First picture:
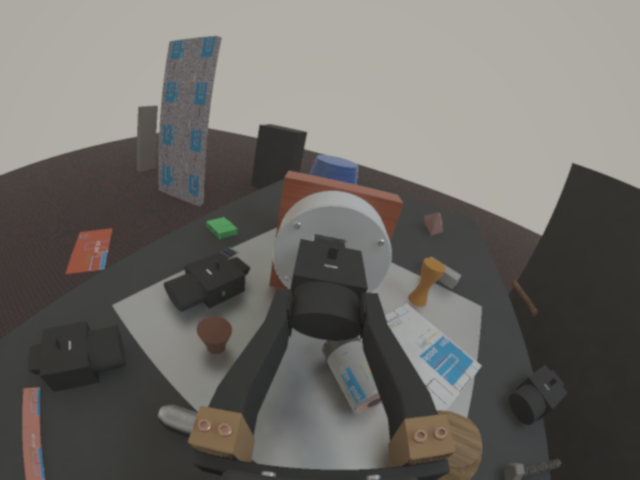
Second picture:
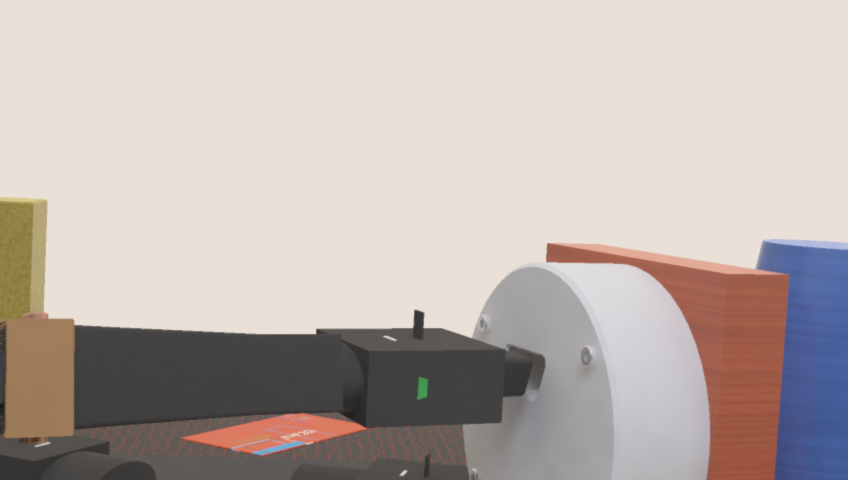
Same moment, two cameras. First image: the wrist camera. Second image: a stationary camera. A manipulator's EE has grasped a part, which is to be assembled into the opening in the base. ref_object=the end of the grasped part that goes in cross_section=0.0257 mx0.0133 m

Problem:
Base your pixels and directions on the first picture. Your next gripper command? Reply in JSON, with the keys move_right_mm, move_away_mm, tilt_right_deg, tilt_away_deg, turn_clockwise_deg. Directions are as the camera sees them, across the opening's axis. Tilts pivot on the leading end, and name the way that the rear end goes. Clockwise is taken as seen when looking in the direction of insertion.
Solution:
{"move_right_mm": 0.1, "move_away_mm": 0.3, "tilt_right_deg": 0, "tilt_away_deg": 0, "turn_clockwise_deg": 0}
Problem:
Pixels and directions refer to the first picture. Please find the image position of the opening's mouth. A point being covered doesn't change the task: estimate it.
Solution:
(328, 245)
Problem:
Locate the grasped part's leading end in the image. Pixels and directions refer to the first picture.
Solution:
(328, 247)
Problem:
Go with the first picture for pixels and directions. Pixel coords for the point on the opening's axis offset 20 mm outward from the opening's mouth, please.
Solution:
(328, 258)
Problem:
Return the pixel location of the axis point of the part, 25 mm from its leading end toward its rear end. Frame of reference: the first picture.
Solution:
(327, 264)
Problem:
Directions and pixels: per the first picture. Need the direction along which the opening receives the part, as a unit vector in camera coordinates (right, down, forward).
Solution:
[0.04, -0.48, 0.88]
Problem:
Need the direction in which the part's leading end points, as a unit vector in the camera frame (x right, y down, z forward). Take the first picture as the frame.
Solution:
[0.04, -0.48, 0.88]
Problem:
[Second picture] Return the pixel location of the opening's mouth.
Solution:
(523, 373)
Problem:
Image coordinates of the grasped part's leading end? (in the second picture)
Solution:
(514, 372)
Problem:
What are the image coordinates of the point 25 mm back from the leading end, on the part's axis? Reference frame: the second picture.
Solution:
(445, 373)
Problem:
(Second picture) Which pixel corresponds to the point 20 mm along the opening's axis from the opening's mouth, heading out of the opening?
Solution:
(469, 374)
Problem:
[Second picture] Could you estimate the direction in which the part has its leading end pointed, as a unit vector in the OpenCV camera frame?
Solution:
[0.91, 0.02, 0.41]
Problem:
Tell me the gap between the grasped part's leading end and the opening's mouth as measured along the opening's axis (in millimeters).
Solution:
3.4
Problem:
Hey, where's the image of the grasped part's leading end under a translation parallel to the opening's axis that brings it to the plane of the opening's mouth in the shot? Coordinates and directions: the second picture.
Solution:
(523, 372)
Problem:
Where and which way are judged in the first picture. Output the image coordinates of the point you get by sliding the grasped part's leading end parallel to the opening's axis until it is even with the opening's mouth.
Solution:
(328, 244)
